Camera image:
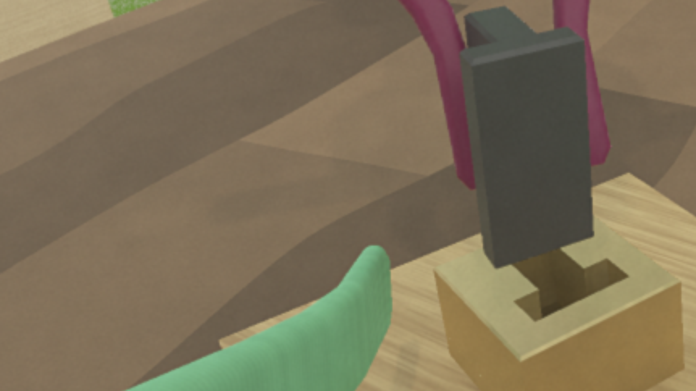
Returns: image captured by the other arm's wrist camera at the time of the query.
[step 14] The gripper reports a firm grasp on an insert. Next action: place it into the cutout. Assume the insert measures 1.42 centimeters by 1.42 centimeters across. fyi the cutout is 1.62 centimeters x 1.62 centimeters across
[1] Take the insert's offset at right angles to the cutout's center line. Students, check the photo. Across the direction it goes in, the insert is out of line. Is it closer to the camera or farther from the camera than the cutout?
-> Closer
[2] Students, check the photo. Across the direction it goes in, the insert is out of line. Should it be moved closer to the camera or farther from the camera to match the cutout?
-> Farther
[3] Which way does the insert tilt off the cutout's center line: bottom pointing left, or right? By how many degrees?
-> 2° left
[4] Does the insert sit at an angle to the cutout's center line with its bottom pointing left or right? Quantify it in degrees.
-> 2° left
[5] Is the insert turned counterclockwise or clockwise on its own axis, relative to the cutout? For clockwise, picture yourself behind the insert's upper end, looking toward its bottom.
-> clockwise
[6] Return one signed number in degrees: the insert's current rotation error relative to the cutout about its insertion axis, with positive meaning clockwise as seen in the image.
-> 7
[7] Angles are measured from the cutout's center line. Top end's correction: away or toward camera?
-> away
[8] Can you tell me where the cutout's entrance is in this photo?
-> [554, 272]
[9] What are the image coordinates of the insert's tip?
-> [525, 228]
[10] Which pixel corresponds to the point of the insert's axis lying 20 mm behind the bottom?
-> [513, 100]
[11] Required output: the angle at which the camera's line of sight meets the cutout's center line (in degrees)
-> 54
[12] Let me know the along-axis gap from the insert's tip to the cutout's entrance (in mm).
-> 11.6
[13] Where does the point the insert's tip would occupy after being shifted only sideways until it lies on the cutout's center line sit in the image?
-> [546, 207]
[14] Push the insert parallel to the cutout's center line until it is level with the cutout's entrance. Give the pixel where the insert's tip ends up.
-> [534, 295]
